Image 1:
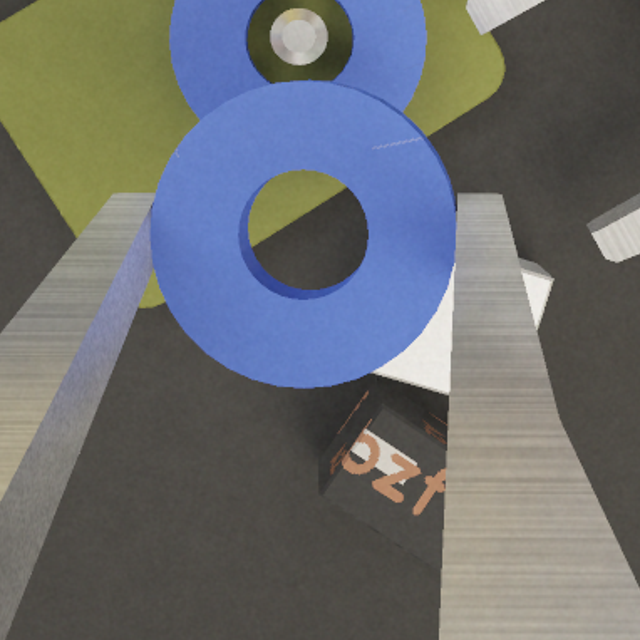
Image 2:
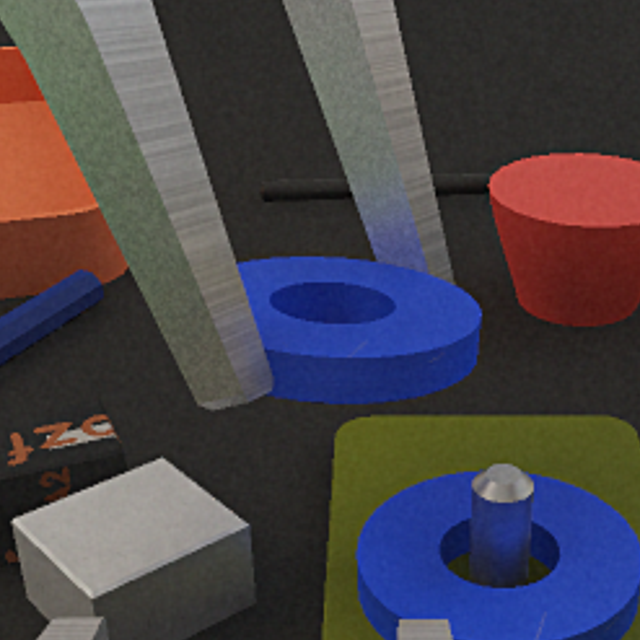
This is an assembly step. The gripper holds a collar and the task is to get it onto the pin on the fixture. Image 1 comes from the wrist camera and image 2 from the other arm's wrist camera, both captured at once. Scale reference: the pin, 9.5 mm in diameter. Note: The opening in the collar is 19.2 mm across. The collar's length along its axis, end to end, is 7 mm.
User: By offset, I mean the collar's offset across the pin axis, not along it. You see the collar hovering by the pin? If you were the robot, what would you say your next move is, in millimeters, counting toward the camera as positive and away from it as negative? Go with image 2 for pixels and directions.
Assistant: +13.4 mm

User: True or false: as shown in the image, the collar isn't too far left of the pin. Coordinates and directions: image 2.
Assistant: False

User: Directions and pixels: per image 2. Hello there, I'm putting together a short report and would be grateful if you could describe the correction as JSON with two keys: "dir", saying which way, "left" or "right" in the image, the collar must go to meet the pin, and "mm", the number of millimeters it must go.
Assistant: {"dir": "right", "mm": 26.5}

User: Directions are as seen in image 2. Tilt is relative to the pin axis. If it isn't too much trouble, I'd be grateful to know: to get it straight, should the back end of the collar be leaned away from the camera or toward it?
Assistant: Toward

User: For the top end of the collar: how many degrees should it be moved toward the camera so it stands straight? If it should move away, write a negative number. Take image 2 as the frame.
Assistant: +7°

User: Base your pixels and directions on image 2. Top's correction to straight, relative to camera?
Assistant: 7° toward the camera.

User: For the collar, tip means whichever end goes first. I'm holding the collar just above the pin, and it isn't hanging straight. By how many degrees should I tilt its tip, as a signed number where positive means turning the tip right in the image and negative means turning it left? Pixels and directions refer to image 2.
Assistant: 4°
